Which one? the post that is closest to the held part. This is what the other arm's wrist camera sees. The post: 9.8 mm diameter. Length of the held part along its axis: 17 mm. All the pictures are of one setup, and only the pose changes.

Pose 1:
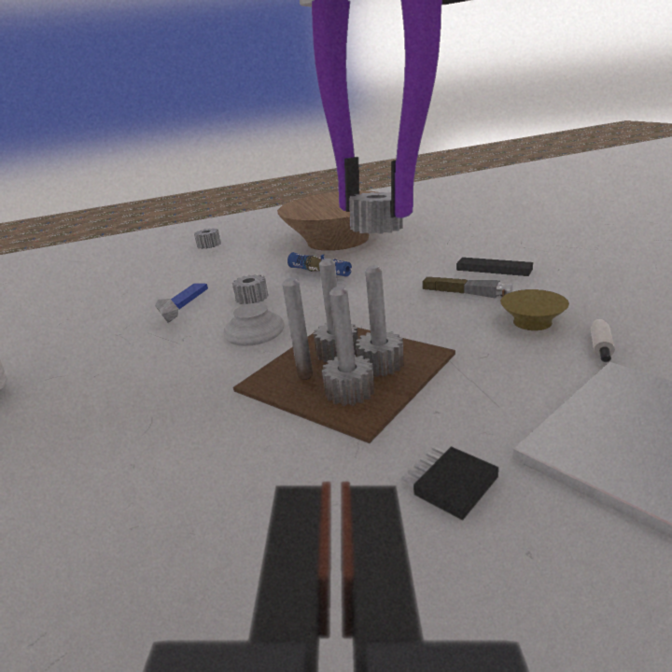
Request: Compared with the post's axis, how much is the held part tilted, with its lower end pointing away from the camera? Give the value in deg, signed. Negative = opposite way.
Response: -3

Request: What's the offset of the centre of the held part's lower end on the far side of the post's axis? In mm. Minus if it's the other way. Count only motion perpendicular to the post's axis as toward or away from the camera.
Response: 0

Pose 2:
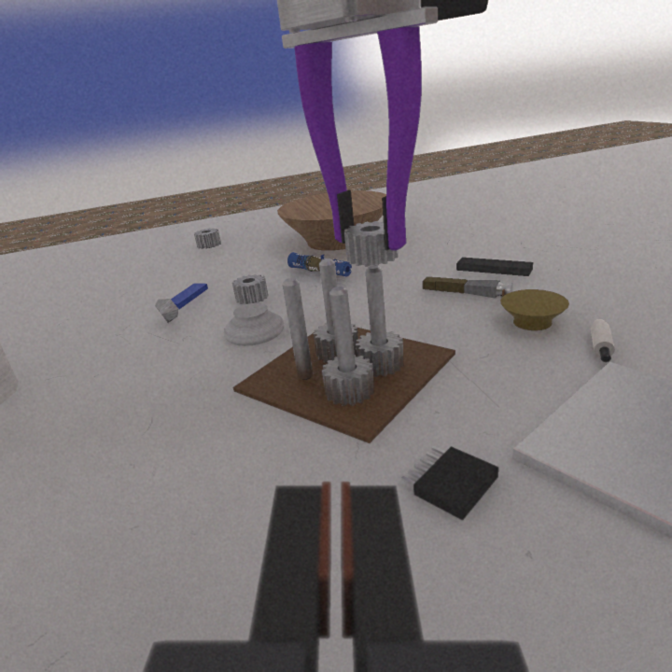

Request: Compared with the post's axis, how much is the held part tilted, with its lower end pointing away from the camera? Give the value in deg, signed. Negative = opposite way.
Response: 0

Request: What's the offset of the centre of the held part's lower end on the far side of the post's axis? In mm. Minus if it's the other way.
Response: 0

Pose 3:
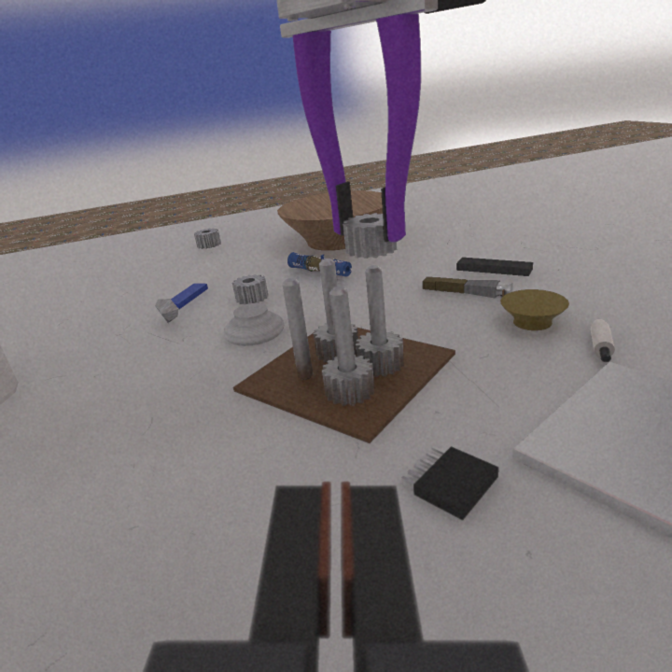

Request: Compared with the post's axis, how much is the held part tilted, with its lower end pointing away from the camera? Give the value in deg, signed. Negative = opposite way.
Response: 0

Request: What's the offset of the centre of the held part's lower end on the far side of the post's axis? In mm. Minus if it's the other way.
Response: 0

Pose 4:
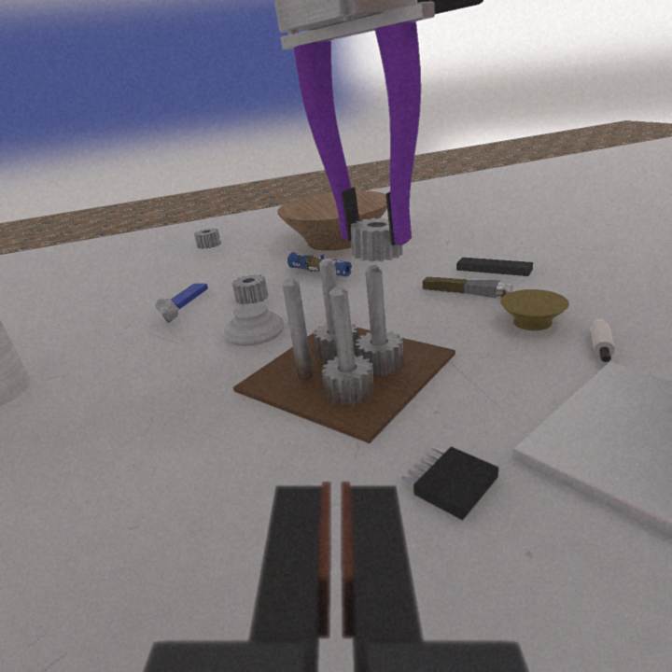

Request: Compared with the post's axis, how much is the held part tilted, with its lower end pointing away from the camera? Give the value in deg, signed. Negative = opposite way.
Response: 0

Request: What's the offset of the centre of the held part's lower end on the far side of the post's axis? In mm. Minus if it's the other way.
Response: 3

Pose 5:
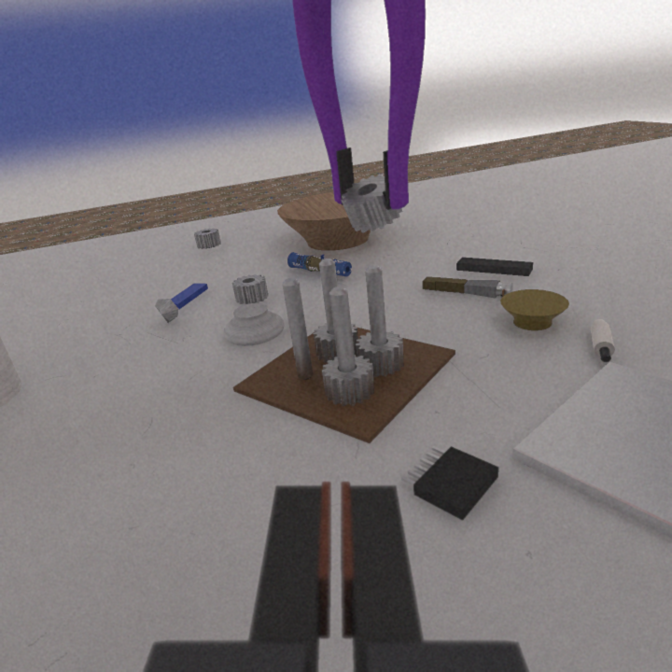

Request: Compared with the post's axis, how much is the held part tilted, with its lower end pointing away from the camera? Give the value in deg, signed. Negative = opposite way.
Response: 14

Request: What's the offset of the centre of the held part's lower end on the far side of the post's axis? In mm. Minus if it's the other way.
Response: -2

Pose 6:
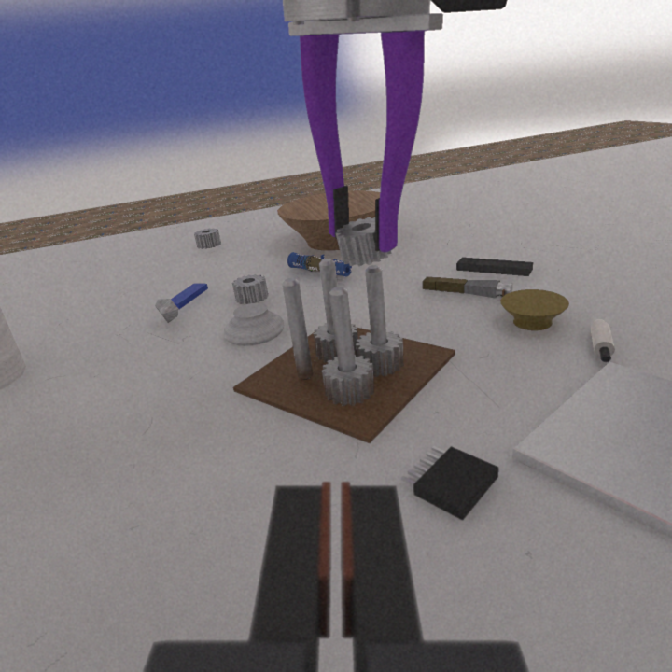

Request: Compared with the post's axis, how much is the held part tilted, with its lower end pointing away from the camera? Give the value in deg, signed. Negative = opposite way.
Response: 3

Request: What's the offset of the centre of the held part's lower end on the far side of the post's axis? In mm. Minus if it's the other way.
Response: 1

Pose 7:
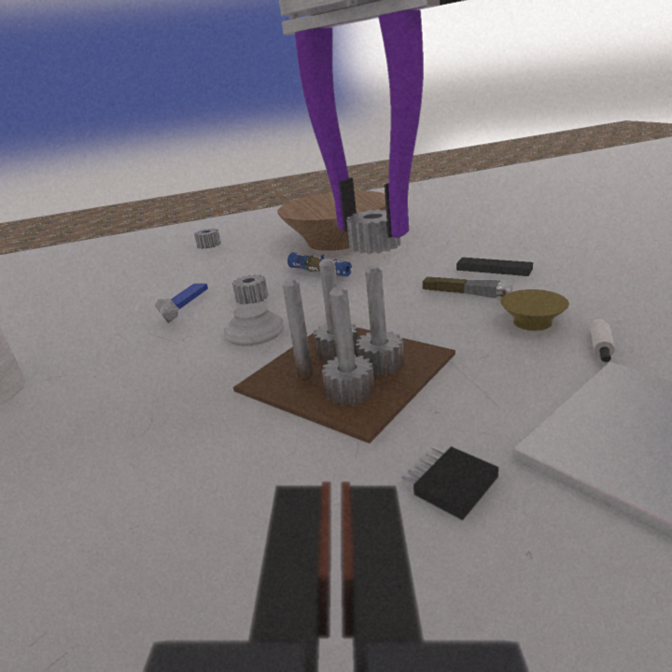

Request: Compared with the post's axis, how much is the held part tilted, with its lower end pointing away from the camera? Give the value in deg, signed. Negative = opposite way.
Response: 0

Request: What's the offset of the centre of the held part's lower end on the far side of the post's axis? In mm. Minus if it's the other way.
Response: 3
